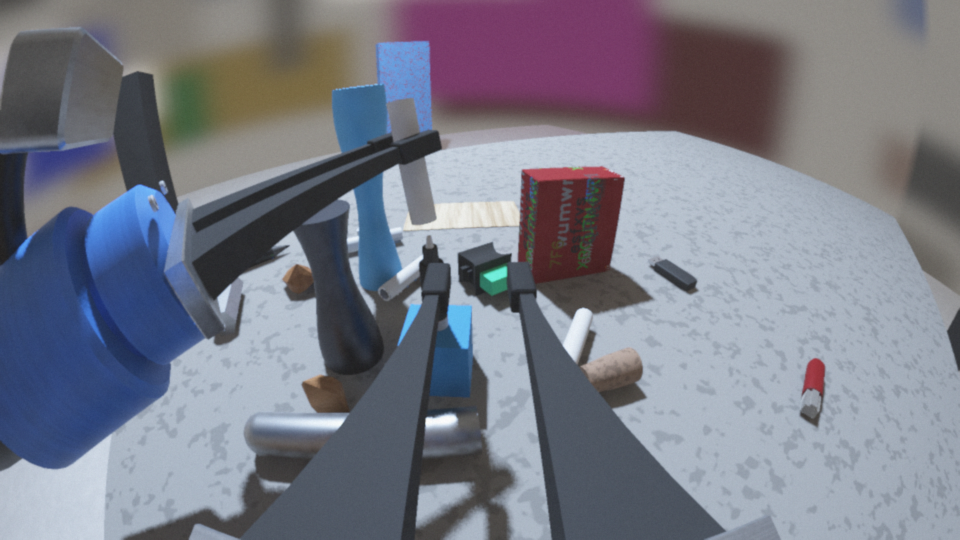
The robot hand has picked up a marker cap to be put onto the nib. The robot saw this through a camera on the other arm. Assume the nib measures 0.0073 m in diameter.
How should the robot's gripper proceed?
Tilt the marker cap's back end 8° right and 11° towards the camera, pivoting on its leading end. Shift the marker cap 1 mm right and 8 mm towards the camera. Then guide it straight on.
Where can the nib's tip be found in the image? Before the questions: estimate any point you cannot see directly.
(428, 236)
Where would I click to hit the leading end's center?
(424, 221)
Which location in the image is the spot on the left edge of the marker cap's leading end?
(411, 224)
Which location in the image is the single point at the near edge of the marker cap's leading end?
(424, 224)
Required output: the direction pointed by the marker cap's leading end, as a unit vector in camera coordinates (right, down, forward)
[0.16, 0.92, 0.37]
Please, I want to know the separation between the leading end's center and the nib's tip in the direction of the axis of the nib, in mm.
3
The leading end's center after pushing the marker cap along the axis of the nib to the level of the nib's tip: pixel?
(424, 228)
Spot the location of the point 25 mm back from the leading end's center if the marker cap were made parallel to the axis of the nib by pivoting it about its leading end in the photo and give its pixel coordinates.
(420, 165)
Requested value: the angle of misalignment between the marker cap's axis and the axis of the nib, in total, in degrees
13
